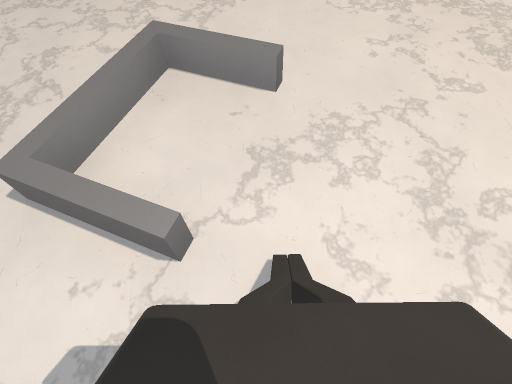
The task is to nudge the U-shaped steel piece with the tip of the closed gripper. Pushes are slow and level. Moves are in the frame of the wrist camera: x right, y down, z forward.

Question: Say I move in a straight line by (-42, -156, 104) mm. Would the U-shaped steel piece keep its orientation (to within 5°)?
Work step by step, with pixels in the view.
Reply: The push goes from (287, 265) to (227, 57).
In the view, it goes mostly up.
The center of mass is at (141, 110). Projected to the push's height, it's at (146, 122).
The push's line passes right of the center of mass.
Pushing up, right of the center of mass, turns it counterclockwise.
Answer: No.
